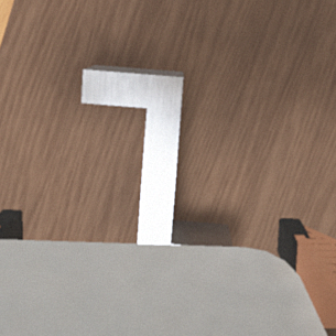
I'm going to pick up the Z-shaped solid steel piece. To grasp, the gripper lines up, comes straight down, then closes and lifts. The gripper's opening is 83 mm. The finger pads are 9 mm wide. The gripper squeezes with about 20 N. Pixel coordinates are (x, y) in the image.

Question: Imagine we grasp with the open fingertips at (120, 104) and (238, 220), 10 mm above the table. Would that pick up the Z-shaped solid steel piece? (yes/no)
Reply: no
